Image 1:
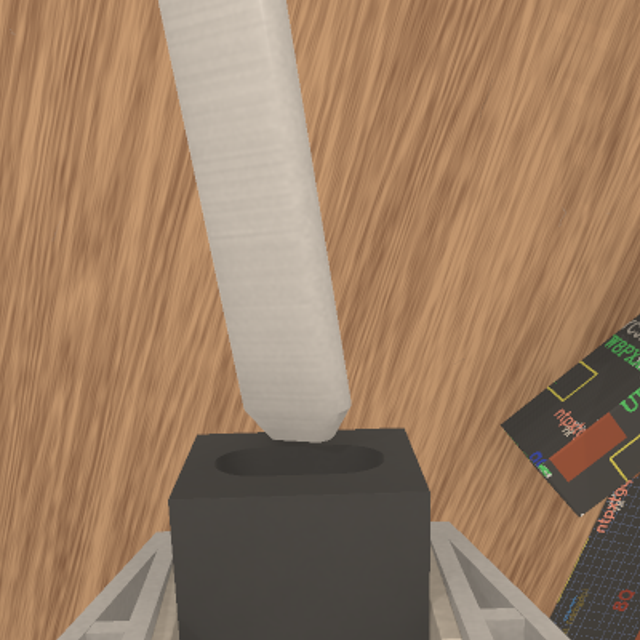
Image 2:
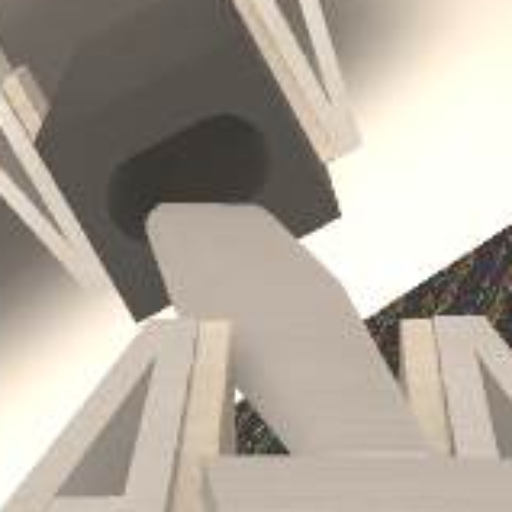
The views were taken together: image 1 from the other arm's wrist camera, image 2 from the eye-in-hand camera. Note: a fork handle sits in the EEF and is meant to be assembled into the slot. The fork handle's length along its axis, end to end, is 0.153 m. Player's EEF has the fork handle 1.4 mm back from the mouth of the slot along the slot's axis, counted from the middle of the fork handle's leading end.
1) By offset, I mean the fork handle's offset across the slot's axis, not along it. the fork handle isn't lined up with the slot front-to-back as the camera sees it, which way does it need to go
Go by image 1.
forward, toward the camera
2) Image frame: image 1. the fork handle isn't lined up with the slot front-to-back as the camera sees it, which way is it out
back, away from the camera
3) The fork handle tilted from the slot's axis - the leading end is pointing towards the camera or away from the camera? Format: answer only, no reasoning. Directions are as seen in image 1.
Away
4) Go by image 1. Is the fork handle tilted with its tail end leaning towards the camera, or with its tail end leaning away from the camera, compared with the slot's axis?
Towards
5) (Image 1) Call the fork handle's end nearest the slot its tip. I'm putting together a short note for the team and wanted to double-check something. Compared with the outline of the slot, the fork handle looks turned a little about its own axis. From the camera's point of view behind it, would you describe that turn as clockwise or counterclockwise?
Clockwise
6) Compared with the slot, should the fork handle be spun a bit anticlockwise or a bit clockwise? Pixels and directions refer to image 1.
anticlockwise
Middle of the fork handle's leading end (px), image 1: (302, 435)
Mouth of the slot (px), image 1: (299, 459)
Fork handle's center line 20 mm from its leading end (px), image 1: (272, 279)
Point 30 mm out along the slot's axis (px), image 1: (289, 201)
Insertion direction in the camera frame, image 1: [0.04, 0.96, 0.27]
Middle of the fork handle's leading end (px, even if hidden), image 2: (207, 223)
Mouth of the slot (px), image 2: (188, 179)
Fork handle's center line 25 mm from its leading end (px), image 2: (226, 250)
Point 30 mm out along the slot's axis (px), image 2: (185, 249)
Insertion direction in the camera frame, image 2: [-0.05, -0.20, 0.98]
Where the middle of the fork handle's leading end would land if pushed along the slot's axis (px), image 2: (207, 219)
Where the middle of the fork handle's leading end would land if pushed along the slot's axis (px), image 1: (302, 446)
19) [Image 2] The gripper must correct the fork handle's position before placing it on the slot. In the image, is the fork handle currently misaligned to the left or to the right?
To the right
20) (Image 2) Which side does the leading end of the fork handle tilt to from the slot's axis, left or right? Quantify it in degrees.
4 degrees left
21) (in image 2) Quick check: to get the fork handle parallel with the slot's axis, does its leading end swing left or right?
Right
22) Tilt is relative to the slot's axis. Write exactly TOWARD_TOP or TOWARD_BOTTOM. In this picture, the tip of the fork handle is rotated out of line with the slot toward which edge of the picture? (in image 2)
TOWARD_BOTTOM
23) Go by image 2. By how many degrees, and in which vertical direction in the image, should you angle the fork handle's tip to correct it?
8° up
